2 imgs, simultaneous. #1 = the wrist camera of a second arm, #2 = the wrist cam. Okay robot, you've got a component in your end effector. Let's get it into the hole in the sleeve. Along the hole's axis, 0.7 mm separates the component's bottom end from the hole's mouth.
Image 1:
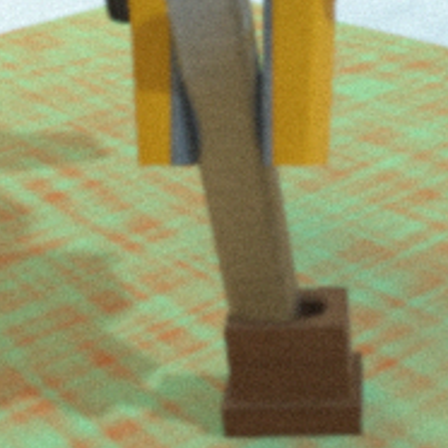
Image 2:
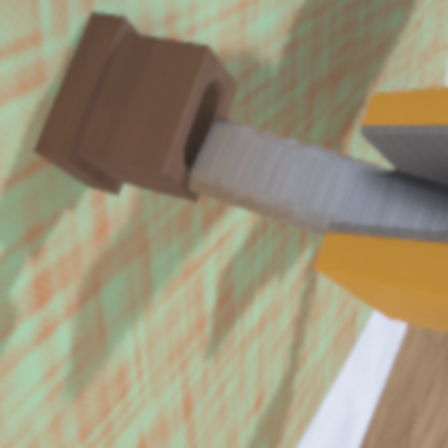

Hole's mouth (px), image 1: (287, 306)
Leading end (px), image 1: (265, 311)
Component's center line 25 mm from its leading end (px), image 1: (243, 194)
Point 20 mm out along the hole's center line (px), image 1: (278, 208)
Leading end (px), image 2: (206, 154)
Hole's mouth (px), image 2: (204, 126)
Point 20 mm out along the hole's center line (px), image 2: (320, 150)
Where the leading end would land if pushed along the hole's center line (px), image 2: (203, 153)
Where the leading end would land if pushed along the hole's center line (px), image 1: (265, 314)
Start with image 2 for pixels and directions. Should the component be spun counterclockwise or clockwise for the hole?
Counterclockwise
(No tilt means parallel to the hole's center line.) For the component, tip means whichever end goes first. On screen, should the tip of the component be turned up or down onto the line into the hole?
down
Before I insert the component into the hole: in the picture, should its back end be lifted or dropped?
Lifted
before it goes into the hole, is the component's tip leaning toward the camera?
yes
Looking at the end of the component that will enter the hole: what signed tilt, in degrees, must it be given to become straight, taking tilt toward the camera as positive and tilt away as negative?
-5°
